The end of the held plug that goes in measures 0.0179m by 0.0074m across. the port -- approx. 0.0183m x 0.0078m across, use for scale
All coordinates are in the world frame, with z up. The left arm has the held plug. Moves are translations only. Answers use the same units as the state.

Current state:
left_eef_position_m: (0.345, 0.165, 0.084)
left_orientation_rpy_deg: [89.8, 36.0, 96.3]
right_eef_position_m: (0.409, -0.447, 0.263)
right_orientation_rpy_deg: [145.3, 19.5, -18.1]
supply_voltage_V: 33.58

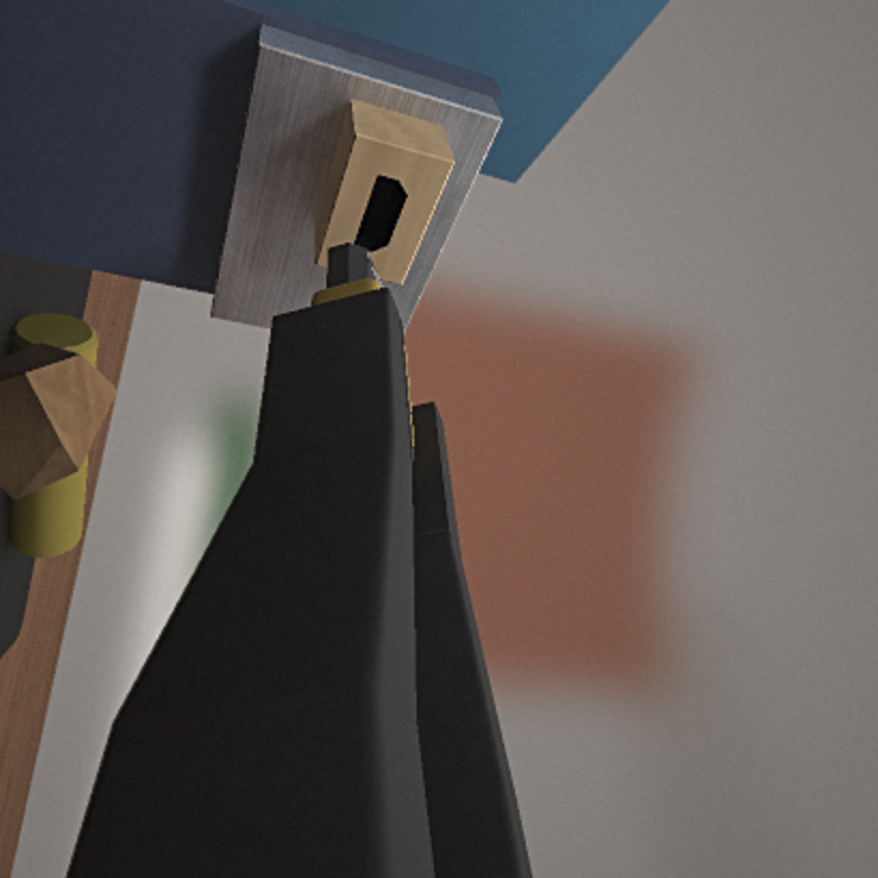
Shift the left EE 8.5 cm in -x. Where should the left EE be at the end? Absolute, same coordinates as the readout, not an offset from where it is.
(0.260, 0.165, 0.084)
